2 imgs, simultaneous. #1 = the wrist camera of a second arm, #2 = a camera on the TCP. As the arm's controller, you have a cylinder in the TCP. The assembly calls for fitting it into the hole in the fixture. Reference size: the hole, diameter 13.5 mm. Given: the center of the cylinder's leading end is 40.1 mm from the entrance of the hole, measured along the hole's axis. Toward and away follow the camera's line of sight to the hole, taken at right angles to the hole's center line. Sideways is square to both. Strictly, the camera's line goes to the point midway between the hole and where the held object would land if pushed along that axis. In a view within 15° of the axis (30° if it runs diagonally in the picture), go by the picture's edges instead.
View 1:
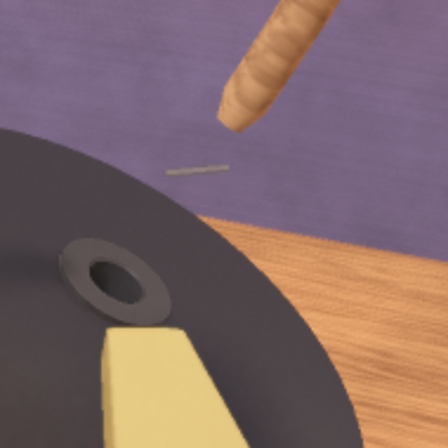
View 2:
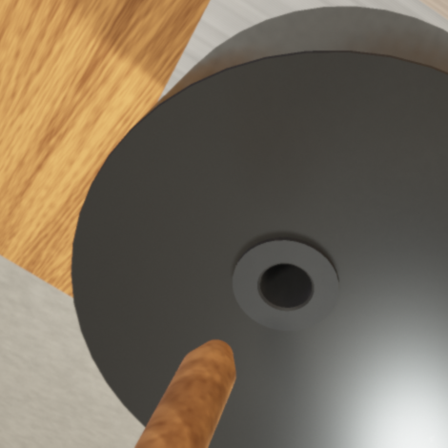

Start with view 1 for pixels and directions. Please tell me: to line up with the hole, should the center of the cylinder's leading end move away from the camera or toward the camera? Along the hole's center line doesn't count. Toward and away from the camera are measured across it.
toward
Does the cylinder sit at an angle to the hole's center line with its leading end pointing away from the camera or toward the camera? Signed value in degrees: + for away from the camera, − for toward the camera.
-5
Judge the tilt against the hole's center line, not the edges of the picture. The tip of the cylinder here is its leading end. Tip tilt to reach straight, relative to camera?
5° away from the camera.
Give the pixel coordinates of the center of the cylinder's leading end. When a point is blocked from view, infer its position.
[229, 124]
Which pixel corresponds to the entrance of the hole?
[117, 280]
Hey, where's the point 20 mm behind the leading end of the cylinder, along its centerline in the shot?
[280, 47]
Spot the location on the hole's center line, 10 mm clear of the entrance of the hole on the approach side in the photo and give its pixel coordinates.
[139, 247]
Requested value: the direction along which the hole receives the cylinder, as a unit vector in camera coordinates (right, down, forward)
[-0.41, 0.76, 0.50]
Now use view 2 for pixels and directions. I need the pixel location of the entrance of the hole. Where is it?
[285, 287]
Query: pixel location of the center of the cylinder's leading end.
[217, 353]
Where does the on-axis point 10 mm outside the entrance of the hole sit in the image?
[280, 309]
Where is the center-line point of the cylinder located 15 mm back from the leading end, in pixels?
[194, 401]
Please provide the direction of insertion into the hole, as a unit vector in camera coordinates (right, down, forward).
[0.02, -0.45, 0.89]
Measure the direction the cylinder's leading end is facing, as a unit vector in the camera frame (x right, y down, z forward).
[0.07, -0.37, 0.93]
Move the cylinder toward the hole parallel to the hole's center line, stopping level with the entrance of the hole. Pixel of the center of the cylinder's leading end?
[251, 252]
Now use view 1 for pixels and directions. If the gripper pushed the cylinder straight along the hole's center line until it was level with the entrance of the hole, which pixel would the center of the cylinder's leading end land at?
[140, 260]
